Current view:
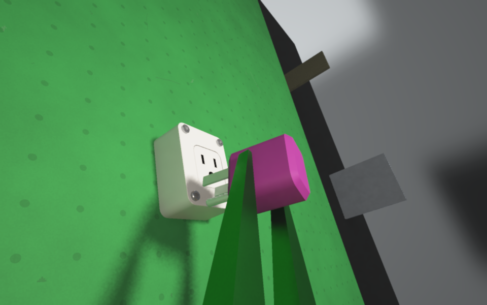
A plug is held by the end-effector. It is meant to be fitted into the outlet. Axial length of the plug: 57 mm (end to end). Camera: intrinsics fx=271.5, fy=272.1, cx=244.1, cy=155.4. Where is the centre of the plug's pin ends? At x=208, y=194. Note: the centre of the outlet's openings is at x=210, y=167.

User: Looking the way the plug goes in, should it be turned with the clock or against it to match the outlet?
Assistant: Against it

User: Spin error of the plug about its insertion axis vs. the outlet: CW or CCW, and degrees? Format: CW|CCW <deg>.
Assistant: CW 20

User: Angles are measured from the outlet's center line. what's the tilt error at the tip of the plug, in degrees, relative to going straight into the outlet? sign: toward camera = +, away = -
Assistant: +8°

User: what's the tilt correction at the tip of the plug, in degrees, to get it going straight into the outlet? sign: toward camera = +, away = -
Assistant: -8°

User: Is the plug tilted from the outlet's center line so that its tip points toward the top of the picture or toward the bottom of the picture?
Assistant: up

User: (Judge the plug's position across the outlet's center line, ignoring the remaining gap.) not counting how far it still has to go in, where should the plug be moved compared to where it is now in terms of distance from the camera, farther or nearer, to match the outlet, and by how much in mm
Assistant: farther, 30 mm

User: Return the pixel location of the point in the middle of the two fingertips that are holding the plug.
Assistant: x=261, y=165

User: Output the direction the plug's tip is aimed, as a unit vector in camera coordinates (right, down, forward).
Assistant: [-0.88, 0.32, 0.34]

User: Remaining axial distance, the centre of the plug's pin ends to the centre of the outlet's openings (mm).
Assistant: 11 mm

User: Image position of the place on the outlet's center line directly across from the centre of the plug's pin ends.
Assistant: x=222, y=161

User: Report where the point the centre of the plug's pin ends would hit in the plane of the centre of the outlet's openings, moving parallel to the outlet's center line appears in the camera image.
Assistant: x=195, y=201
